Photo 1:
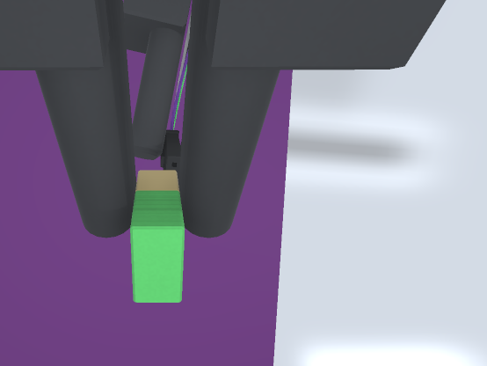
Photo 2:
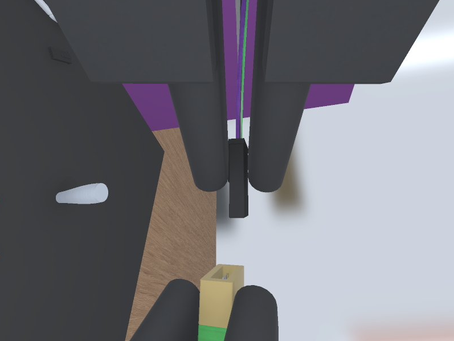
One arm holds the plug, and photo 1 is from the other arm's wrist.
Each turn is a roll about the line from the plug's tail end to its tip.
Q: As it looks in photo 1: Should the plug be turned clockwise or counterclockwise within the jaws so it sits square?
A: clockwise
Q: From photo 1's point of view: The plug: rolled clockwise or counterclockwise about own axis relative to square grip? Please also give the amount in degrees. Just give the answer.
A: counterclockwise, 8.5°
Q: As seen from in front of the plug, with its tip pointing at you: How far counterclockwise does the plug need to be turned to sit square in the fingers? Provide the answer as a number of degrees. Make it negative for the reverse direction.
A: -8.5
